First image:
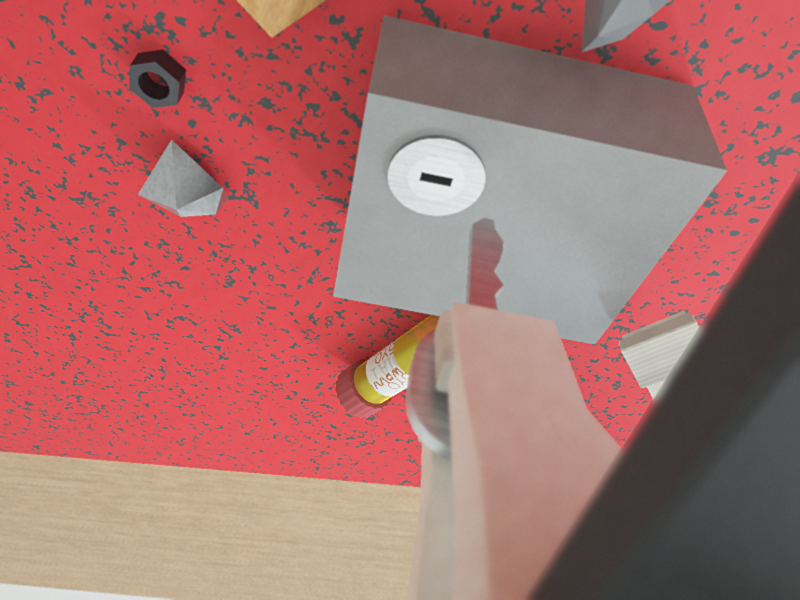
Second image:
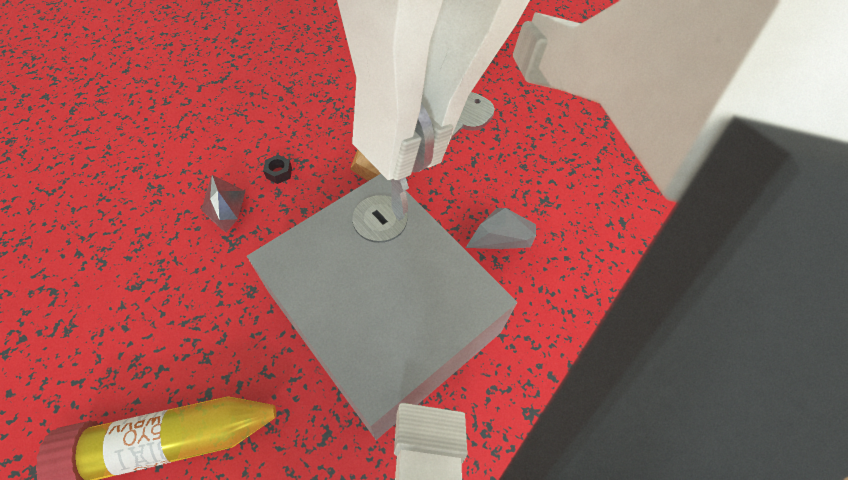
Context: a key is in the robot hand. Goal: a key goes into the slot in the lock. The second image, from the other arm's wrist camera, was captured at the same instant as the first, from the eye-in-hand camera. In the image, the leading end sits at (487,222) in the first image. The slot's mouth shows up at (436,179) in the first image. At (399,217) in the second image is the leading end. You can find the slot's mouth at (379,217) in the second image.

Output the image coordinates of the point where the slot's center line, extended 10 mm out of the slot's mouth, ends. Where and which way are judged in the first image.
(434,208)

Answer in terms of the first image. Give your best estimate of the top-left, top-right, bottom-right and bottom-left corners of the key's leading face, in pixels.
(484,217), (493,219), (490,227), (480,225)

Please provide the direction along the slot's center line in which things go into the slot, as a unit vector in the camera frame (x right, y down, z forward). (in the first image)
[0.08, -0.77, 0.64]

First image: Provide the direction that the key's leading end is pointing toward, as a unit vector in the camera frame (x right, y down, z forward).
[0.11, -0.73, 0.67]

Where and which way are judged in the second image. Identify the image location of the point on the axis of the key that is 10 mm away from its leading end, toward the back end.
(400,201)

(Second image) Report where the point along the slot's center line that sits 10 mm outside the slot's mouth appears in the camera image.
(378,203)

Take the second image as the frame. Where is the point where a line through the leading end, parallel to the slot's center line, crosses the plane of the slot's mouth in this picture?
(400,234)

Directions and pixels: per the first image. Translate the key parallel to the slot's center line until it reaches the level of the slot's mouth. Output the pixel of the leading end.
(486,185)

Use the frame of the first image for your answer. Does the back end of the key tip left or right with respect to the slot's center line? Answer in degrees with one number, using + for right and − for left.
-1

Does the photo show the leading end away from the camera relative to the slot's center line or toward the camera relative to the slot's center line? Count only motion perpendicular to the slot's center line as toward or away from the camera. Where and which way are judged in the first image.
Away

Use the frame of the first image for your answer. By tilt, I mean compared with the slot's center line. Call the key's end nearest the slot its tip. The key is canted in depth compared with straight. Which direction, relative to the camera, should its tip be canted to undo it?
Toward the camera

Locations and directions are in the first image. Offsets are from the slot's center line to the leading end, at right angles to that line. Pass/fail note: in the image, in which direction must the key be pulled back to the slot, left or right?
Left

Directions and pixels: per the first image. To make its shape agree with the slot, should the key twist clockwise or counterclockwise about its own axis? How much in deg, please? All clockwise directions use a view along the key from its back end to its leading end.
1° counterclockwise

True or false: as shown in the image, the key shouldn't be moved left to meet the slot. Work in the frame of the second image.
False

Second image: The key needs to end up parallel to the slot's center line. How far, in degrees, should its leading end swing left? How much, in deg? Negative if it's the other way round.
-1
